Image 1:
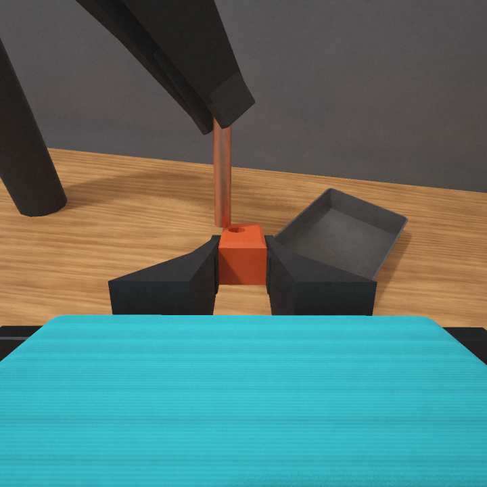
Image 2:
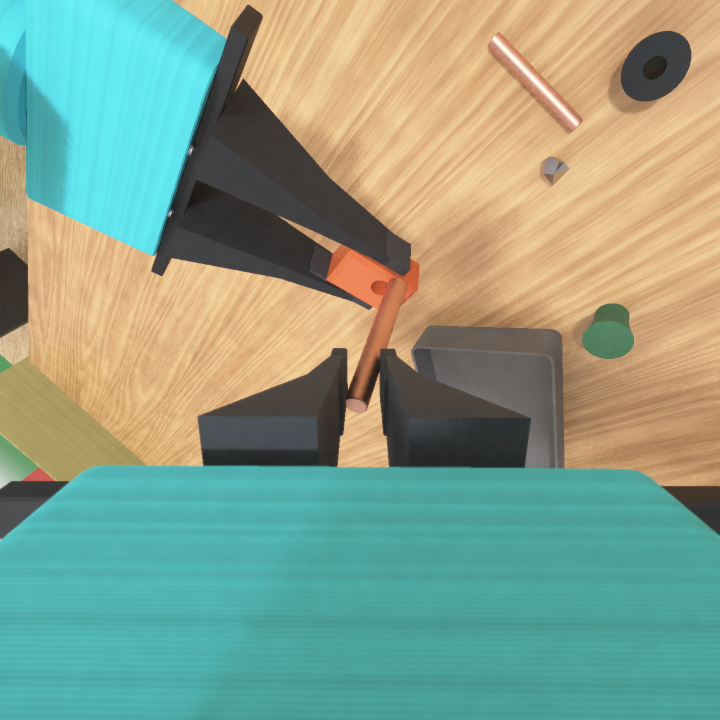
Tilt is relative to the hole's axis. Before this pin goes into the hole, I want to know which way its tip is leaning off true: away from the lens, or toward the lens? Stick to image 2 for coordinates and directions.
Away from the lens
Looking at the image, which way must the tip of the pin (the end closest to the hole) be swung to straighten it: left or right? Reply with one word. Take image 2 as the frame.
left
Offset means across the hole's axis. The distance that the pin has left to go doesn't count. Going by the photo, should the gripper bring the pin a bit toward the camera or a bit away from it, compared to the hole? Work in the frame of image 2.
A bit away from the camera, 4.9 mm.
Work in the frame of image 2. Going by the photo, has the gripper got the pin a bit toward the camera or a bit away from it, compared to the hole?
A bit toward the camera, 4.9 mm.
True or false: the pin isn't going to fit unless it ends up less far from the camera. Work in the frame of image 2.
False
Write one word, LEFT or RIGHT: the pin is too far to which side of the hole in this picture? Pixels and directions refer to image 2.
RIGHT
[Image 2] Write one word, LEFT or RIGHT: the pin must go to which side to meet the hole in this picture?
LEFT
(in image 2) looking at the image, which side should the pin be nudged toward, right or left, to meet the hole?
left
